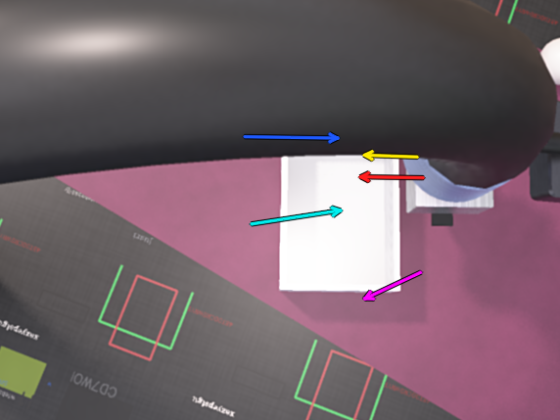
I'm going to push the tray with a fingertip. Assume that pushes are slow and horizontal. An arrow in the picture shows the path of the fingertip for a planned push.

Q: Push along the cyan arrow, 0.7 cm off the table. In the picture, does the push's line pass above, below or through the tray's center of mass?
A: Through it

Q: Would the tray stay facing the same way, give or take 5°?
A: Yes.
